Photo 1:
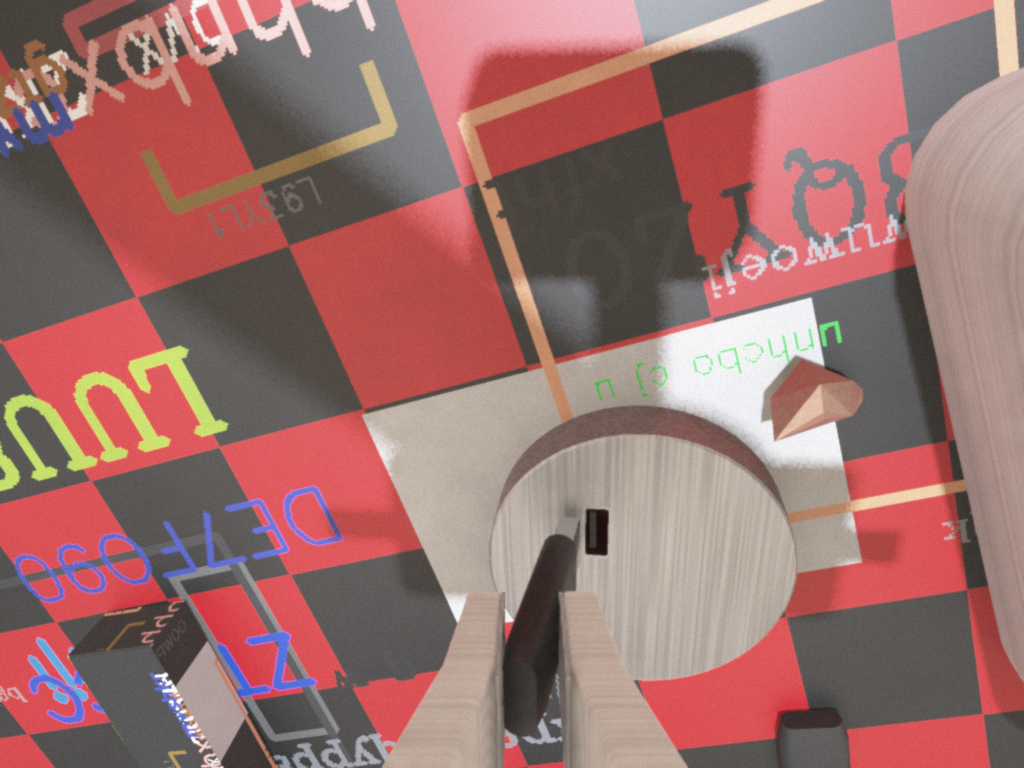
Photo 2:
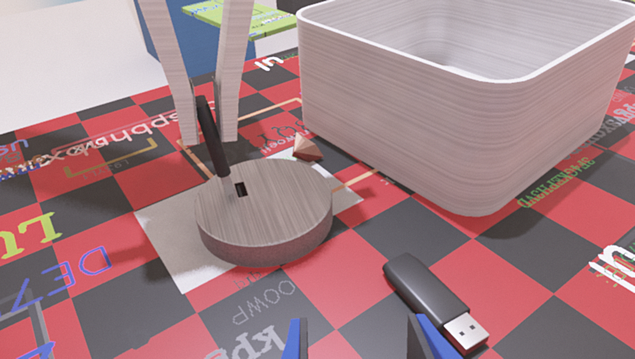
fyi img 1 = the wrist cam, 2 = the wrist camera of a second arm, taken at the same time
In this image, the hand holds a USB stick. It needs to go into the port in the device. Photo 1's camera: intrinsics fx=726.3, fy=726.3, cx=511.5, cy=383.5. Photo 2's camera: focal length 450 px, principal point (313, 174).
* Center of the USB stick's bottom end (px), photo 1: (569, 540)
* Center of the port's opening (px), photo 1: (596, 532)
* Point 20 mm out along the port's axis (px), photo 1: (593, 592)
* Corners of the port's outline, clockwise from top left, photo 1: (585, 508), (609, 509), (607, 556), (584, 554)
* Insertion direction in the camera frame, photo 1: [0.14, -0.42, 0.90]
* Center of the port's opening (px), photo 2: (241, 189)
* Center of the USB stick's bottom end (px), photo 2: (229, 188)
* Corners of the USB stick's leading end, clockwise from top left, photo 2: (223, 184), (231, 181), (235, 193), (226, 196)
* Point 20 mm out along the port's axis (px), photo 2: (235, 157)
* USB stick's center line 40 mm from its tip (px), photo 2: (205, 118)
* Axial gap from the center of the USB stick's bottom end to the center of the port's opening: 3 mm
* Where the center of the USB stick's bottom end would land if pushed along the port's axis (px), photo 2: (230, 192)
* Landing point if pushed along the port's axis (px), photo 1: (570, 533)
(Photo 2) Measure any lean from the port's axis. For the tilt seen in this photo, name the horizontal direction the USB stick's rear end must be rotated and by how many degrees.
Right, 6°
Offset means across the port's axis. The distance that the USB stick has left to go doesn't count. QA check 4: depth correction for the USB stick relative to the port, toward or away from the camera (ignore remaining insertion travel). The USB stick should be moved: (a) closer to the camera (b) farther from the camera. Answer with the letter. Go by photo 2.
b
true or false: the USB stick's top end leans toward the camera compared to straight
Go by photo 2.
false
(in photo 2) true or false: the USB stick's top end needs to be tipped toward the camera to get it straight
true
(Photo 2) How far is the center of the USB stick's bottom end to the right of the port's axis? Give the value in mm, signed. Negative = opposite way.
-6
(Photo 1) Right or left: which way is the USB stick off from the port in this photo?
It's off to the left.
